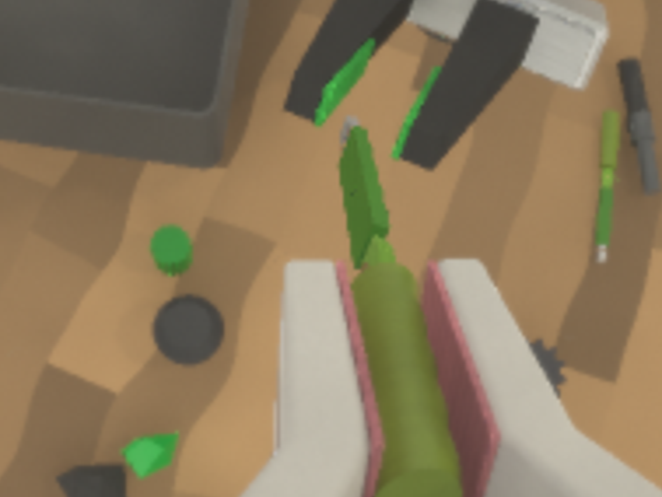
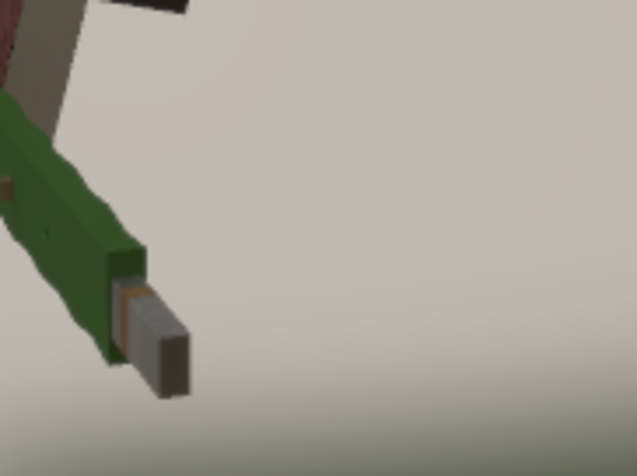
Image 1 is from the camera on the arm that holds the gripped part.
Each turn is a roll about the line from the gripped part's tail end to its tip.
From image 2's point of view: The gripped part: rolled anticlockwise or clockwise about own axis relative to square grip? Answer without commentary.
anticlockwise
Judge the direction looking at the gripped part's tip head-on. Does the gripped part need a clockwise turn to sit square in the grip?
yes
